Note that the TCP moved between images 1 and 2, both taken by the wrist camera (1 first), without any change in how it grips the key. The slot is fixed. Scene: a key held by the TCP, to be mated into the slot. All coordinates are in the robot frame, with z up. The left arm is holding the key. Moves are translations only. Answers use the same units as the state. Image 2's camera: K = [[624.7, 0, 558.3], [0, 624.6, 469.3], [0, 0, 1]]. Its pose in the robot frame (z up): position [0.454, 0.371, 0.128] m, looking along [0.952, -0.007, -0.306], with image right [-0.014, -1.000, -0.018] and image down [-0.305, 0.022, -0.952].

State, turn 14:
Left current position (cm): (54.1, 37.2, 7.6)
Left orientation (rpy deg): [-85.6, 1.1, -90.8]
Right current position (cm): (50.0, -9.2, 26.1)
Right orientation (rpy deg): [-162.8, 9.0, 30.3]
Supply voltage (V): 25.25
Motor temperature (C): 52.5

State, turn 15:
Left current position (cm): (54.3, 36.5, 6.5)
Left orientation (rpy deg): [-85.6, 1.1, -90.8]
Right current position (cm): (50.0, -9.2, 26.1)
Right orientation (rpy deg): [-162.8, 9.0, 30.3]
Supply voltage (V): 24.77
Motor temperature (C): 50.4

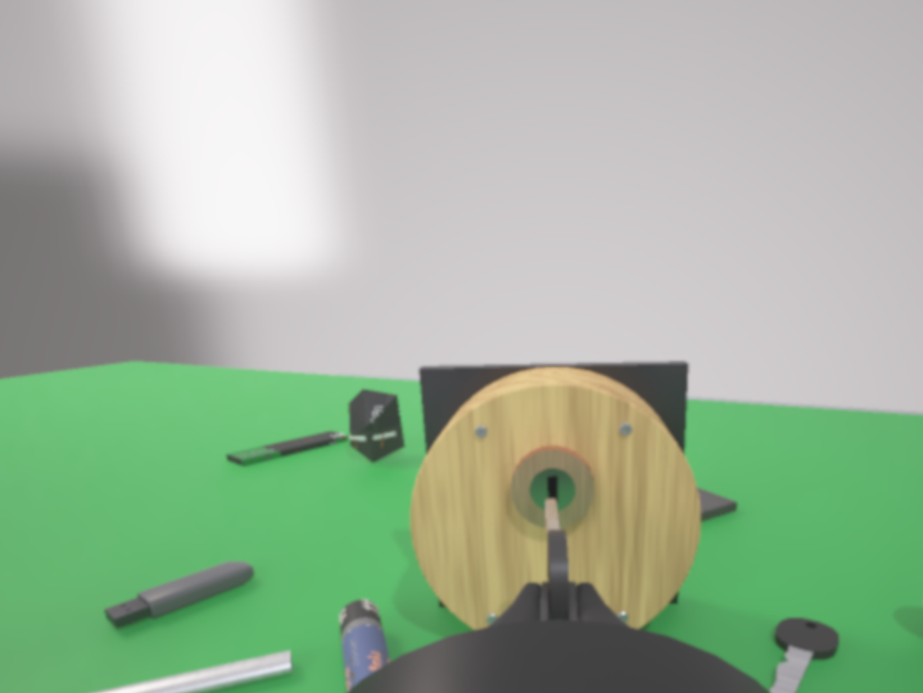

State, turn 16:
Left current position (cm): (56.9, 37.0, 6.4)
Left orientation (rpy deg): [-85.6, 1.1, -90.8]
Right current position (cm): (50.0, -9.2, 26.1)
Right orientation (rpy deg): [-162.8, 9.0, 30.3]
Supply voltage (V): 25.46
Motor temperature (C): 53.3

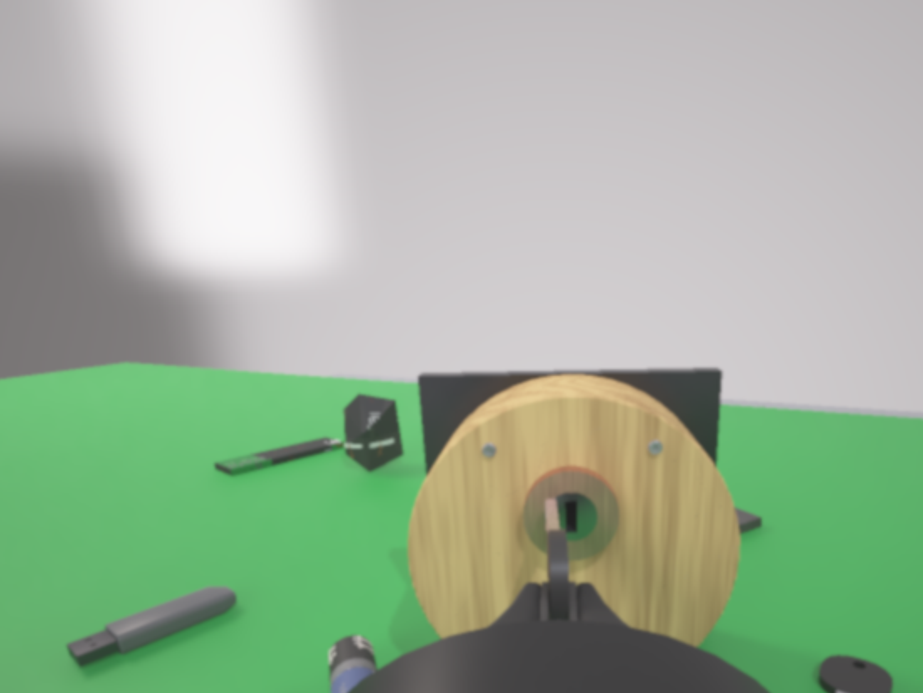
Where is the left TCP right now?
(56.9, 37.0, 6.4)
